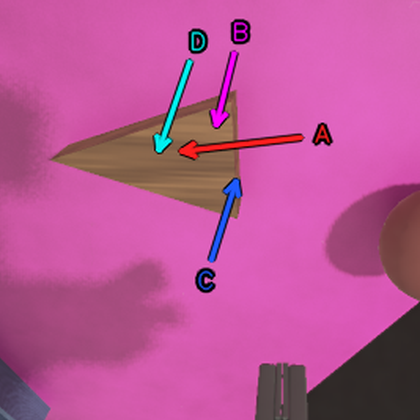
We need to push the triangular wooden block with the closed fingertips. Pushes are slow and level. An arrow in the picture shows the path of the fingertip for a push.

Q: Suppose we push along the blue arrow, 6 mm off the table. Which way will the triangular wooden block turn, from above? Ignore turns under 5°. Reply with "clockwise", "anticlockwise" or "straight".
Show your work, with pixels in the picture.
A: The push goes from (211, 259) to (236, 181).
In the picture, it goes mostly up.
The center of mass is at (177, 156).
The push's line passes right of the center of mass.
Pushing up, right of the center of mass, turns it counterclockwise.
Answer: anticlockwise
